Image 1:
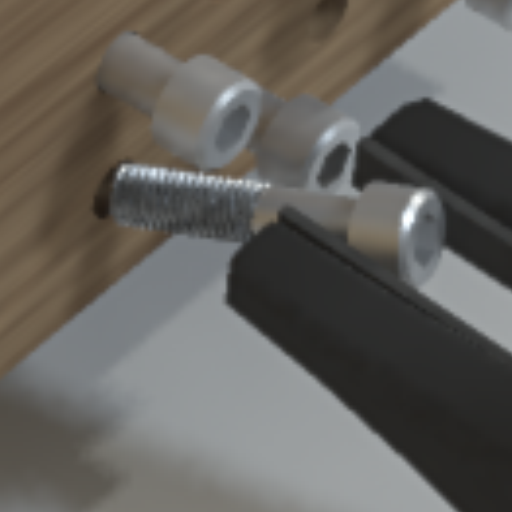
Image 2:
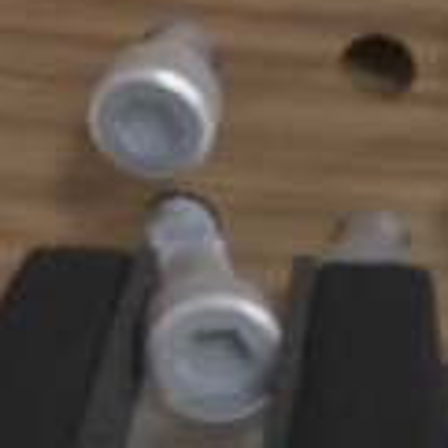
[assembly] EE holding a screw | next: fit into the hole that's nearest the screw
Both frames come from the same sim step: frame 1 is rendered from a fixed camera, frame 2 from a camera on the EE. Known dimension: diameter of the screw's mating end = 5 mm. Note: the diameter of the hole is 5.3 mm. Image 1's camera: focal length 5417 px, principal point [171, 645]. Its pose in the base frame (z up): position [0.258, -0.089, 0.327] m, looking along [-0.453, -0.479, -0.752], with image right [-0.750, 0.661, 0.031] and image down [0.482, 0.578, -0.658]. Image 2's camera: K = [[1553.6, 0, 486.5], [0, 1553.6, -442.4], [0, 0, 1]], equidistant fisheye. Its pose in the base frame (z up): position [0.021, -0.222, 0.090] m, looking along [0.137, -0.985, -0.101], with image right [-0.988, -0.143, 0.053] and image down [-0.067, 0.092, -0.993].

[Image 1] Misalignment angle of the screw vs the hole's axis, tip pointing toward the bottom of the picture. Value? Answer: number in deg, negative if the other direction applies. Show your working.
Tip at [123, 194]
20 mm back along its center line: [353, 229]
If it were straight, that would be at [323, 314]
The difference has a component of 88.3 px toward the top of the picture
At about 13.1 px/mm, that's 88.3 / 13.1 = 6.7 mm
Its tail end leans asin(6.7 / 20) = 20° that way, so its tip points toward the bottom of the picture
Answer: 20

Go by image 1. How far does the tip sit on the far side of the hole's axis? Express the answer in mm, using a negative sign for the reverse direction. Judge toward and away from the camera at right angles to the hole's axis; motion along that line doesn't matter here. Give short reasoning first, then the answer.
Image 1: tip at [123, 194], hole at [114, 188]
Image 2: tip at [180, 229], hole at [182, 223]
Let g be the gap along the axis, d the offset away from image 1's camera, and s the offset downward in image 1
s ≈ 0.0 mm
In image 1 it looks 0.8 mm out along the axis: 0.89 g + 0.45 d = 0.8
In image 2 it looks 0.0 mm across the axis (right is positive): 0.82 d - 0.57 s = 0.0
Solving: g = 0.9 mm, d = 0.0 mm
Answer: 0.0
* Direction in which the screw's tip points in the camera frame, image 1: [-0.88, -0.17, 0.44]
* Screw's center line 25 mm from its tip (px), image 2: [215, 355]
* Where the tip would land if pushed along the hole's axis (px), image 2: [183, 223]
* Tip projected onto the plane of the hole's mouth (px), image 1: [114, 188]

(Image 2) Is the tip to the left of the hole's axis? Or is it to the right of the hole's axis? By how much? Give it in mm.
0.0 mm
